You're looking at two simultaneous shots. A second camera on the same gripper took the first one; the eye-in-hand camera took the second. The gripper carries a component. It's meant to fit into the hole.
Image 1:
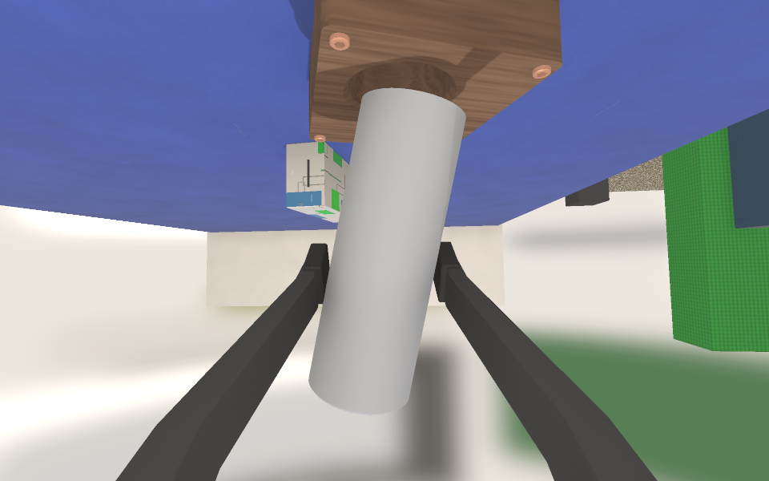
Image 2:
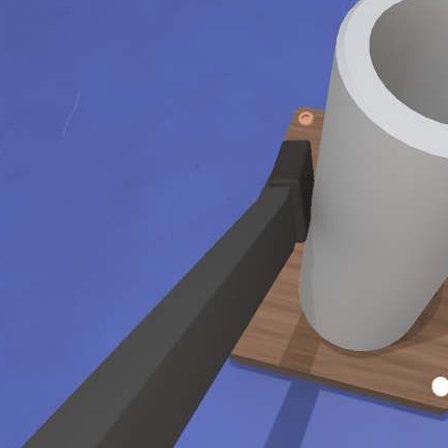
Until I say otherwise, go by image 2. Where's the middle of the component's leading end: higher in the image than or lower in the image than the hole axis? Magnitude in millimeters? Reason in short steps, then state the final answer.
Tip at (361, 286), hole at (378, 278)
Gap along the axis ≈ 8.9 mm
Pushed straight in, it lands at (363, 293)
Its miss has a component of 14.9 px toward the bottom of the picture
Scale that way ≈ 3.06 px/mm
Offset = 14.9 / 3.06 = 4.9 mm
So: Lower, 4.9 mm

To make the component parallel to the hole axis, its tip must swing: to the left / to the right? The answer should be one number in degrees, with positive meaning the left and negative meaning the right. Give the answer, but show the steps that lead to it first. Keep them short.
Tip at (361, 286)
50 mm back along its center line: (391, 213)
If it were straight, that would be at (347, 232)
The difference has a component of 42.9 px to the right
At about 4.19 px/mm, that's 42.9 / 4.19 = 10.2 mm
Its back end leans asin(10.2 / 50) = 12° that way, so its tip points to the left
So: -12

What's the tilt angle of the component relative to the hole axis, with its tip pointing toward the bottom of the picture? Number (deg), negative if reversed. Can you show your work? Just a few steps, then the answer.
Tip at (361, 286)
50 mm back along its center line: (391, 213)
If it were straight, that would be at (347, 232)
The difference has a component of 20.8 px toward the top of the picture
At about 3.98 px/mm, that's 20.8 / 3.98 = 5.2 mm
Its back end leans asin(5.2 / 50) = 6° that way, so its tip points toward the bottom of the picture
So: 6
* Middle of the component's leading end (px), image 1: (413, 111)
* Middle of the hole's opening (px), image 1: (399, 94)
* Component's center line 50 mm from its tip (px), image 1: (387, 243)
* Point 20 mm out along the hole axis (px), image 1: (400, 145)
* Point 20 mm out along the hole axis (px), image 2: (375, 260)
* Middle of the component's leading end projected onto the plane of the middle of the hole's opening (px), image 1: (412, 88)
